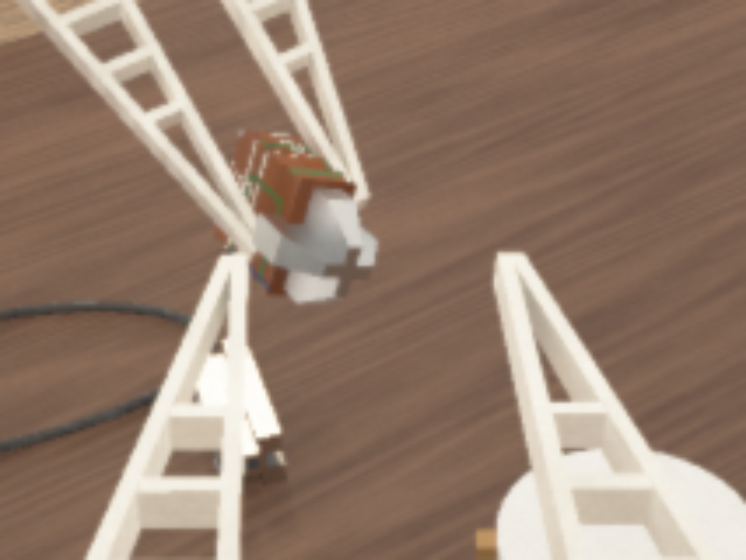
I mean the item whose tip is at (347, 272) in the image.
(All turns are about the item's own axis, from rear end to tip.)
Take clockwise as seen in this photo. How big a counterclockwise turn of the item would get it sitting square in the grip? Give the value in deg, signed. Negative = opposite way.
31
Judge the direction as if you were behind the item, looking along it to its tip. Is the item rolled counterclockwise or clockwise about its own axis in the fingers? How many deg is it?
counterclockwise, 31°
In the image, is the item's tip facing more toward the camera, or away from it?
toward
